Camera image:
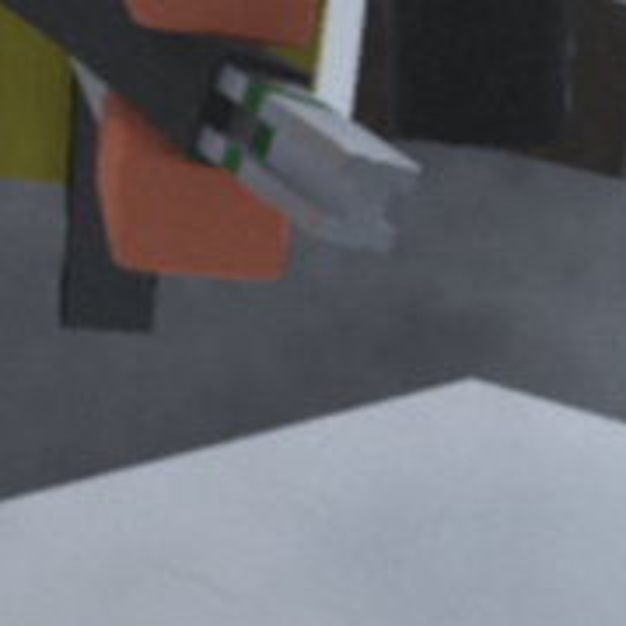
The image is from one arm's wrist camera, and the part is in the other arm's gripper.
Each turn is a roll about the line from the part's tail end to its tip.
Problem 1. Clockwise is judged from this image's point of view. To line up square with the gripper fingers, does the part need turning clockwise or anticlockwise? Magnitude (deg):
Anticlockwise, 13 degrees
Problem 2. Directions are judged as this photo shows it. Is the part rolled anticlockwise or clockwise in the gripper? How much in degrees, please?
Clockwise, 13 degrees
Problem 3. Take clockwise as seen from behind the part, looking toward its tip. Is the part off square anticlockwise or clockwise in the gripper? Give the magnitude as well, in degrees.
Anticlockwise, 13 degrees
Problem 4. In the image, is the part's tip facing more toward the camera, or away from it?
Toward
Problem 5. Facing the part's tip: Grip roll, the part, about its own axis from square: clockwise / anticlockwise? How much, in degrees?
Clockwise, 13 degrees
